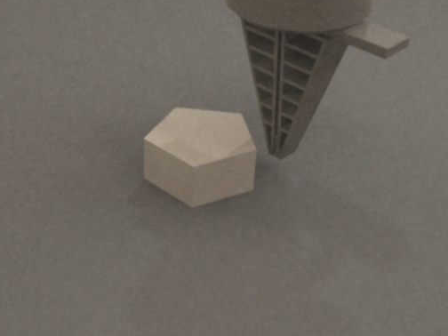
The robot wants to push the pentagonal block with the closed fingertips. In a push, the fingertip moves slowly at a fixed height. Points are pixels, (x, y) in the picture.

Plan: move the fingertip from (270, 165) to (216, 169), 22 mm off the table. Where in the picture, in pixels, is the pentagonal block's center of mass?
(201, 154)

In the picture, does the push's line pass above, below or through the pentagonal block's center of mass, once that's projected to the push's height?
Below it

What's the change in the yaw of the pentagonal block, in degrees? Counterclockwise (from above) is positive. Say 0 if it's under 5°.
-25
